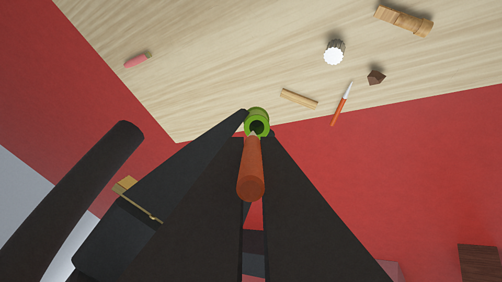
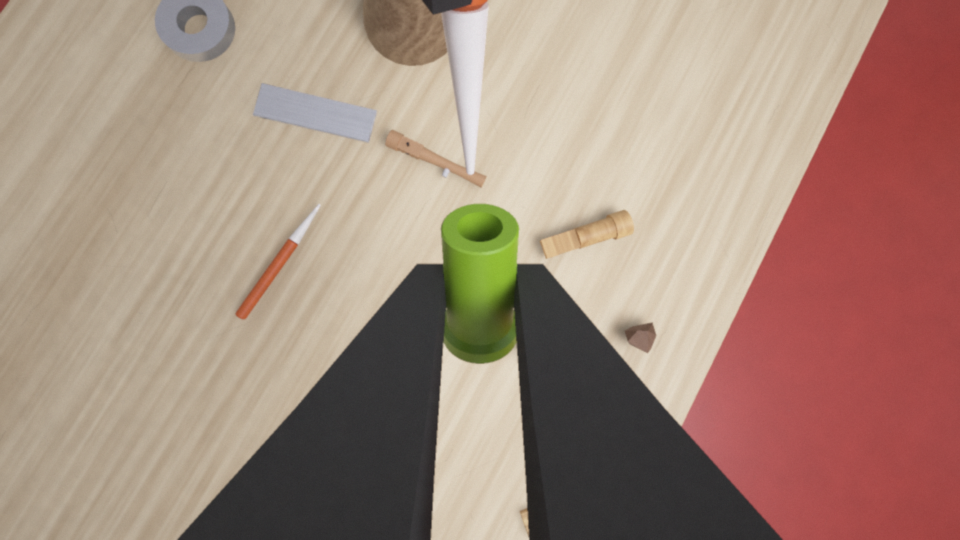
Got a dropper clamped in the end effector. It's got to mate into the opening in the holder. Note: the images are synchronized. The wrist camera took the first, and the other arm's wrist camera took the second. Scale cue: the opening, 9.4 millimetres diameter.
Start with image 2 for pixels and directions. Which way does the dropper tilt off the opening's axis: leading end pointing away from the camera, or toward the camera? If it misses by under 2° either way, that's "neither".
neither

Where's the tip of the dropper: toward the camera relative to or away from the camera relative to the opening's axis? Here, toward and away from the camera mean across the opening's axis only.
Toward

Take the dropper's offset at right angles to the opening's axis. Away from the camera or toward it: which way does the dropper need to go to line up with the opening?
away

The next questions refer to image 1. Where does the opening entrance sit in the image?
[256, 127]

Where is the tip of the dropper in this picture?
[252, 132]

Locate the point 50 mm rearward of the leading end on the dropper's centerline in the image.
[251, 154]

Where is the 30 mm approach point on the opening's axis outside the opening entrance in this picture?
[257, 137]

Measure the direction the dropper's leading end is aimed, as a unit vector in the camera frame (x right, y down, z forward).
[0.01, -0.20, 0.98]

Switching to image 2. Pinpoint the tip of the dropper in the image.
[470, 172]

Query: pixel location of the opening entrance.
[480, 226]

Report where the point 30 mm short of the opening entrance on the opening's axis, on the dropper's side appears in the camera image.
[480, 85]

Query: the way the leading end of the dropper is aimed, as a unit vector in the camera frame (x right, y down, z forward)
[0.02, 0.71, 0.70]

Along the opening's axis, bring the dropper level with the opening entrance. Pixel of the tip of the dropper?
[471, 231]

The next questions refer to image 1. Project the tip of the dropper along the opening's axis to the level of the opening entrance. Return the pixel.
[252, 127]
